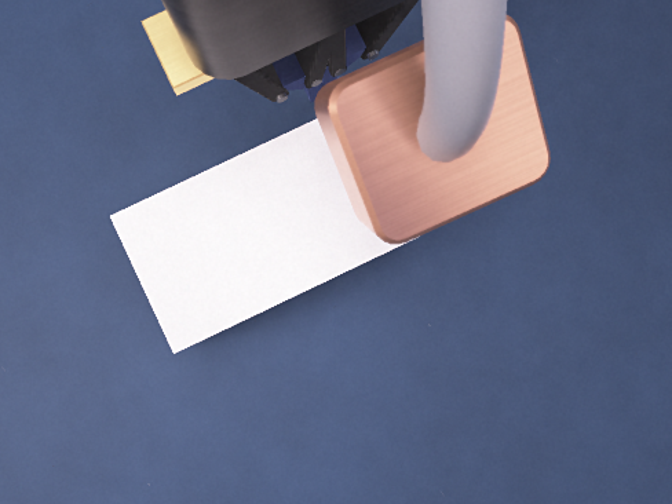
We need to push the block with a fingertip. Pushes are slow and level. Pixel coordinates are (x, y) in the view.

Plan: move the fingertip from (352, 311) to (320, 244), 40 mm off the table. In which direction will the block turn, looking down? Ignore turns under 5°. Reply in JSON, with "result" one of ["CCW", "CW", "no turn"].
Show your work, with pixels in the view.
In the view, it goes mostly up.
The center of mass is at (270, 231). Projected to the push's height, it's at (267, 226).
The push's line passes right of the center of mass.
Pushing up, right of the center of mass, turns it counterclockwise.
Answer: {"result": "CCW"}
